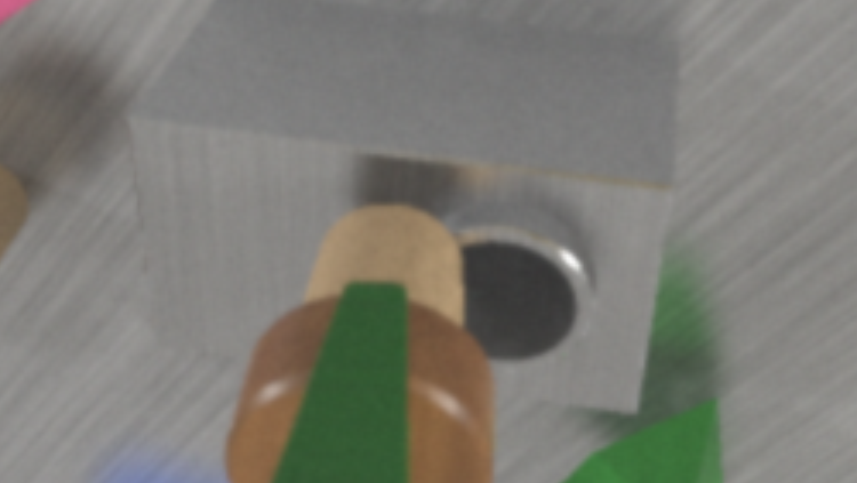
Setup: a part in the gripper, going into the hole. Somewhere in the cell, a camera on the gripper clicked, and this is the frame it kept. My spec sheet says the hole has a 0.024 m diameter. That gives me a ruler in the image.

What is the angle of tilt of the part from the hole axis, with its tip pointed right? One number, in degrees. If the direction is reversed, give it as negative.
-6
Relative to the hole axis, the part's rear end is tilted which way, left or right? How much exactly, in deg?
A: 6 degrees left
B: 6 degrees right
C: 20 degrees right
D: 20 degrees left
B
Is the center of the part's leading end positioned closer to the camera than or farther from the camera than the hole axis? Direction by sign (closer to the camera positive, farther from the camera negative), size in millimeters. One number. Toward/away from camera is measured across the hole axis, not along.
3.6
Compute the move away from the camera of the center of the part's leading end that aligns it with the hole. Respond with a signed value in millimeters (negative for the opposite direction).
3.6
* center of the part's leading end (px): (390, 264)
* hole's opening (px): (500, 302)
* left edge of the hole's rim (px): (426, 282)
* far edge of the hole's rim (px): (483, 357)
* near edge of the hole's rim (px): (518, 244)
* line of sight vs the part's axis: 36 degrees
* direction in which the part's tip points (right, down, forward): [0.02, -0.53, 0.85]
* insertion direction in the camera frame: [0.14, -0.55, 0.82]
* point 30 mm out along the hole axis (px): (470, 441)
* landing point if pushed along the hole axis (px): (393, 254)
